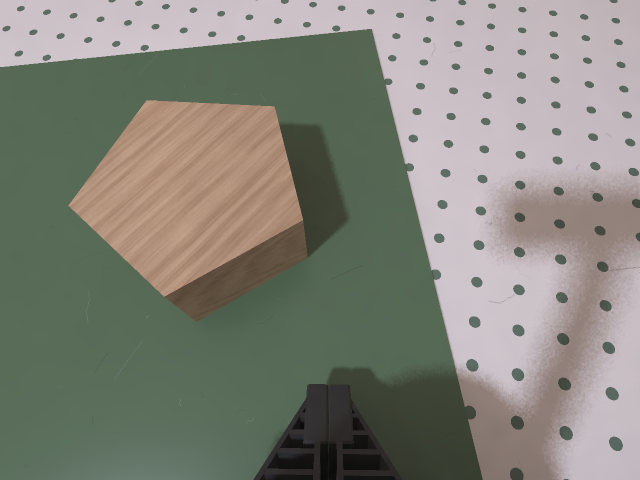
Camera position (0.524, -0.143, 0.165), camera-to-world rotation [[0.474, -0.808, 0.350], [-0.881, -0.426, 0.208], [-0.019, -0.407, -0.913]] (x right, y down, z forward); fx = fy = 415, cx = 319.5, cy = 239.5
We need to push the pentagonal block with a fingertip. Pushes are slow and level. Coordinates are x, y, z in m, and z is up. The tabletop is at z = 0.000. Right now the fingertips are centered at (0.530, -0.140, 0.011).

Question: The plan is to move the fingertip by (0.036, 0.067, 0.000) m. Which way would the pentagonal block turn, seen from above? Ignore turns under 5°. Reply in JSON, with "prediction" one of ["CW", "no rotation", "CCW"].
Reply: {"prediction": "no rotation"}
